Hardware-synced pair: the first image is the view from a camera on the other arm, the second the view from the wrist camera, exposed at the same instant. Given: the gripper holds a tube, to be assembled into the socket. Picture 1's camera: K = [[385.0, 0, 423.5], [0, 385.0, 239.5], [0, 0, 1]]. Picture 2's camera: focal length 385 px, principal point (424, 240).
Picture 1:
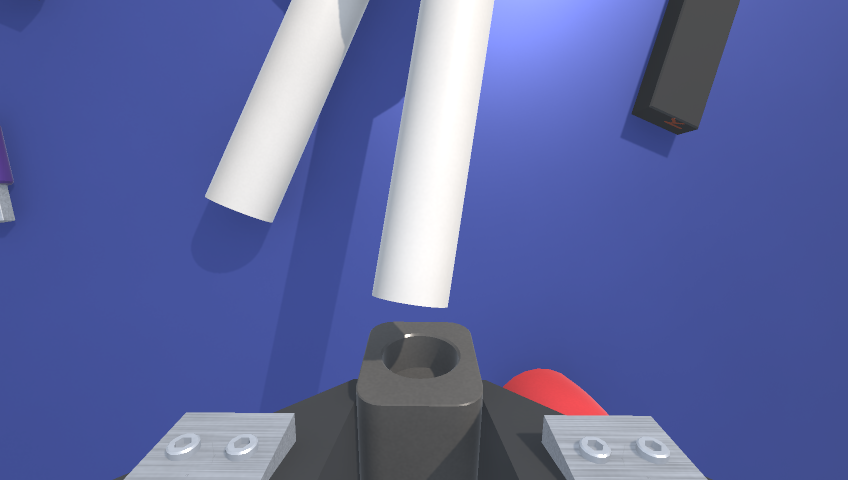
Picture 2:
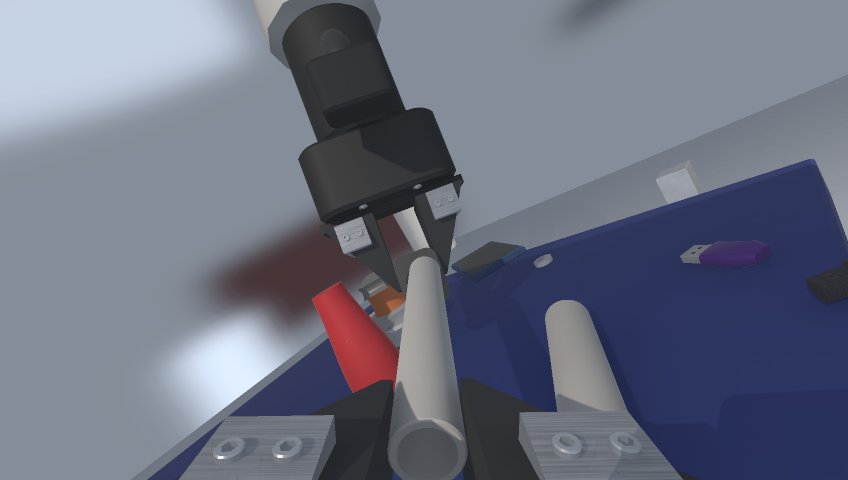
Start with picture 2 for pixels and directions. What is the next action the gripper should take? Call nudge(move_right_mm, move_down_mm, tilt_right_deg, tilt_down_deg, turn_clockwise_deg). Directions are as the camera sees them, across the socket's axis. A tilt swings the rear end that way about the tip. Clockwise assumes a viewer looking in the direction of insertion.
nudge(-1.1, 4.0, 1, -22, 0)
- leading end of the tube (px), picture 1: (409, 300)
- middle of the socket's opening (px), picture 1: (420, 353)
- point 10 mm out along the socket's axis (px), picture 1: (420, 315)
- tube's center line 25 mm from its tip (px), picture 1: (427, 189)
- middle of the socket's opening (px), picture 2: (422, 280)
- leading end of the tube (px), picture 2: (424, 271)
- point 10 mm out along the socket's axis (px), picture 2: (422, 279)
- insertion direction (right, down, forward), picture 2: [-0.01, 0.17, 0.98]
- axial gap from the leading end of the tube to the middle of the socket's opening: 15 mm
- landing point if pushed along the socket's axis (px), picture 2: (424, 273)
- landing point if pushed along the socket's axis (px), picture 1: (409, 361)
